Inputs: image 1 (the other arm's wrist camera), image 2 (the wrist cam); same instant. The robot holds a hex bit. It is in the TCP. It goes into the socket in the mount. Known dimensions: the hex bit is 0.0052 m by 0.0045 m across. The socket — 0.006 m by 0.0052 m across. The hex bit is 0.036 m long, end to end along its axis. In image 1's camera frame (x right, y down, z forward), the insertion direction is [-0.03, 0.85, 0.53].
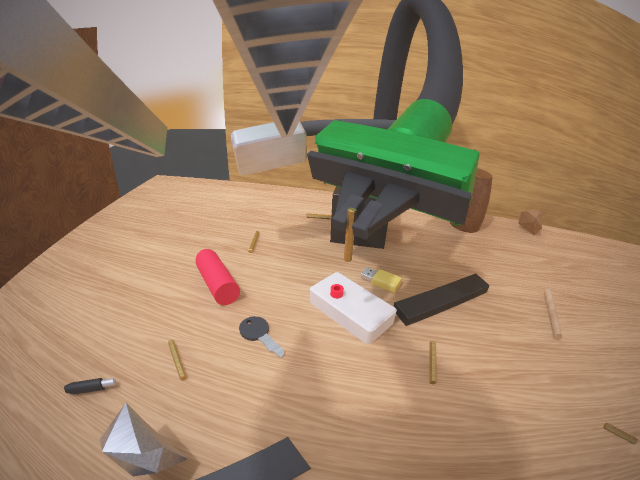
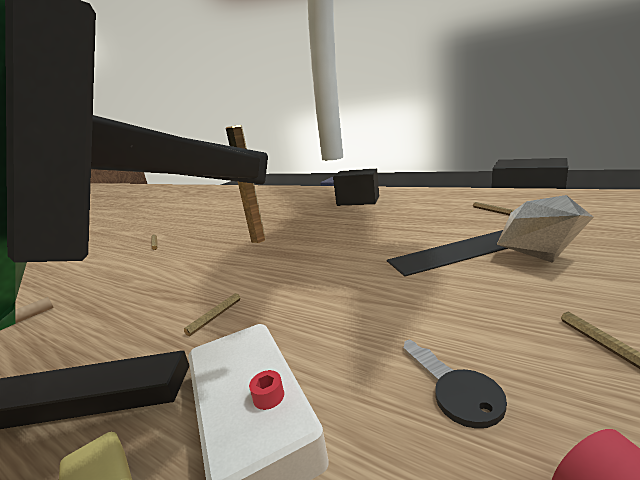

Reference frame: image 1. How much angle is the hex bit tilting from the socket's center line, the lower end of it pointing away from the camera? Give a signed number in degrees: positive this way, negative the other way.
0.0
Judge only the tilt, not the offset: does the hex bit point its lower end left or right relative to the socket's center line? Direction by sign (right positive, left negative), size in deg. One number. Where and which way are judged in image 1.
0.0
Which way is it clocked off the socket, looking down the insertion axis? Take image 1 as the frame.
Counterclockwise
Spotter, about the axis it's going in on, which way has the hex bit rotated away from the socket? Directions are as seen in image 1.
Counterclockwise
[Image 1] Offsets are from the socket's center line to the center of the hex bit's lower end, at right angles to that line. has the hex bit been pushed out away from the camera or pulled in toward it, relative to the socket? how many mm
pulled in toward the camera, 18.9 mm
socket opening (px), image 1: [337, 288]
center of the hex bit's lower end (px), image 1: [347, 260]
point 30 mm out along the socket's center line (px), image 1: [339, 256]
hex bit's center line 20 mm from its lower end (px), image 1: [350, 233]
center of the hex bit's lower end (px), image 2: [258, 240]
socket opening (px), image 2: [265, 381]
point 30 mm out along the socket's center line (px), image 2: [245, 301]
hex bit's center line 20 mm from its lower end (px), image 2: [245, 181]
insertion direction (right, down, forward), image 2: [0.13, 0.92, 0.36]
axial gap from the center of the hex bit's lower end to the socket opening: 40.8 mm
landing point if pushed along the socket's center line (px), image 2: [280, 341]
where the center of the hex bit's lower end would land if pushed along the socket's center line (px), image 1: [343, 305]
